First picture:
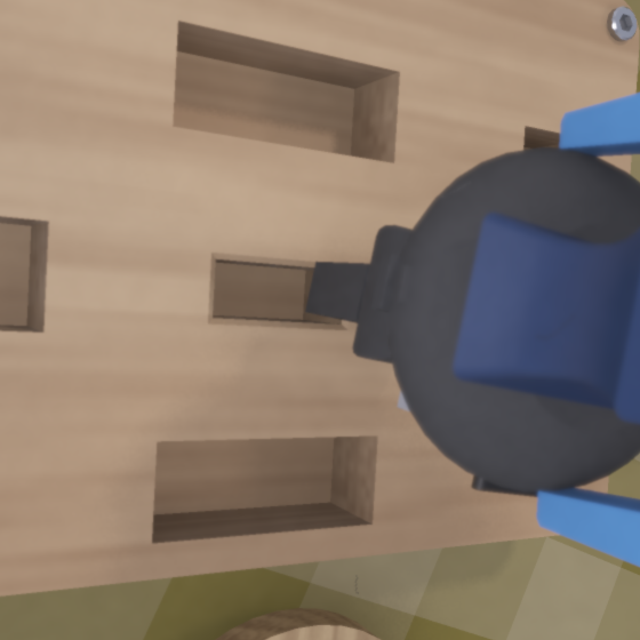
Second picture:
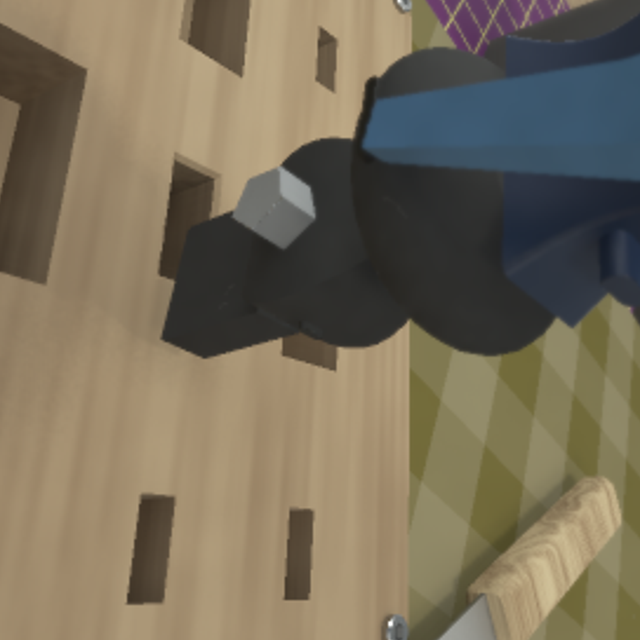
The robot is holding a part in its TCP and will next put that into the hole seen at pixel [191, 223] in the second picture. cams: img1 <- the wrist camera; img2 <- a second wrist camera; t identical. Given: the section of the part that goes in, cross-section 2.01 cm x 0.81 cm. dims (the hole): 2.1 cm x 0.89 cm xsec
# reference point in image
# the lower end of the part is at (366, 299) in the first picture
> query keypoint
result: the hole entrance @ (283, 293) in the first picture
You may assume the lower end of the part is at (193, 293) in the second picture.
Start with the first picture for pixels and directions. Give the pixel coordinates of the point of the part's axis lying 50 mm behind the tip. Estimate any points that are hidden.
(537, 320)
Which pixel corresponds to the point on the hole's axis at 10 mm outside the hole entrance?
(307, 294)
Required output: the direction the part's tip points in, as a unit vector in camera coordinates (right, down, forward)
[-0.55, -0.09, 0.83]
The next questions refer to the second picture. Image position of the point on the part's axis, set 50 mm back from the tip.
(450, 206)
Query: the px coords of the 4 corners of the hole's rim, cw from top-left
(178, 158), (218, 178), (206, 289), (162, 274)
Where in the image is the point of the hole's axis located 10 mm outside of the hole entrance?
(233, 209)
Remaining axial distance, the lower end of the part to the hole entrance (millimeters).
2.7 mm
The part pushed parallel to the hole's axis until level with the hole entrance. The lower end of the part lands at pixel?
(182, 296)
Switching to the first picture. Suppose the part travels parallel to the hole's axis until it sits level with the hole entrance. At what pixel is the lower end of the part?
(359, 299)
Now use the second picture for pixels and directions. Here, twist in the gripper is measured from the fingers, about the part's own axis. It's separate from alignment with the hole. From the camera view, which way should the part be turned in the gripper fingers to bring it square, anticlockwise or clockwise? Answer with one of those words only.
anticlockwise
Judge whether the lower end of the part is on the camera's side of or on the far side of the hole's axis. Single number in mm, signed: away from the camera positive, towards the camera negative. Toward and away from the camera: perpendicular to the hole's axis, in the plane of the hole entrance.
-6.9
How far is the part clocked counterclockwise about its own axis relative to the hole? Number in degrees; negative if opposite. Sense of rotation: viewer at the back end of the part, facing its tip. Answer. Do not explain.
-8
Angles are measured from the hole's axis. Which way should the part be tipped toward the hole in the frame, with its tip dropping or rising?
rising
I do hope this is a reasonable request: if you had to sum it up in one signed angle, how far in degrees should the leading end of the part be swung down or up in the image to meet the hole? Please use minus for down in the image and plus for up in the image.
+2°
